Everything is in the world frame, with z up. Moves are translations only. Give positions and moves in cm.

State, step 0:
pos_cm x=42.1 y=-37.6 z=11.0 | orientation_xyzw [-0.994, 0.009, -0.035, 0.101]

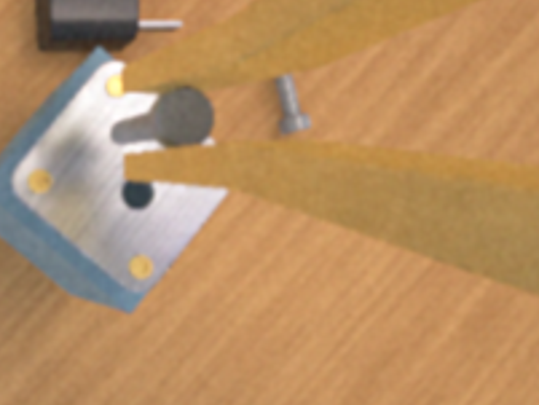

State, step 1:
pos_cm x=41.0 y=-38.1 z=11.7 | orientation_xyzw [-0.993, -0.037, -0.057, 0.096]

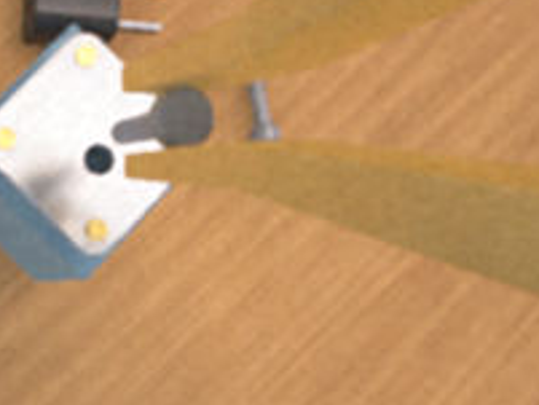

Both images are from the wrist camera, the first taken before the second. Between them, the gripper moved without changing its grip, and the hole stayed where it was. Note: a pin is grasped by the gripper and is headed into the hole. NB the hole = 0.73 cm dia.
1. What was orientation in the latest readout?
[-0.993, -0.037, -0.057, 0.096]
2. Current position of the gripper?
x=41.0 y=-38.1 z=11.7
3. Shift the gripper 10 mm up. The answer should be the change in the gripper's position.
x=0.0 y=0.0 z=1.0
